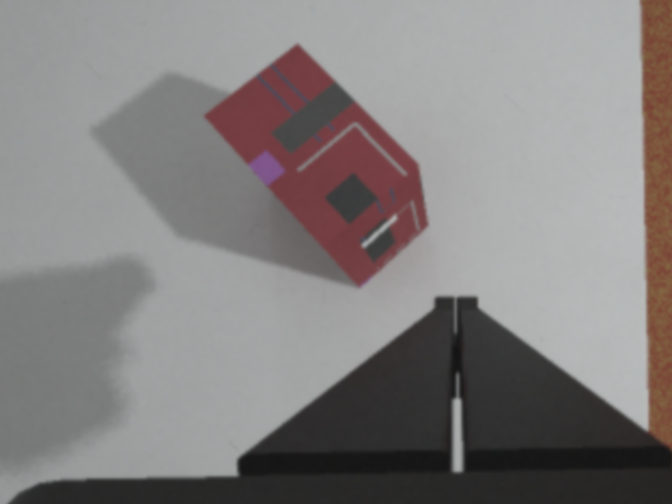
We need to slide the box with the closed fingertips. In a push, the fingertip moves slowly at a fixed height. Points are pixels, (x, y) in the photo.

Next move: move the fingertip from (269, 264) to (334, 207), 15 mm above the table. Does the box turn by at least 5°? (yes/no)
no
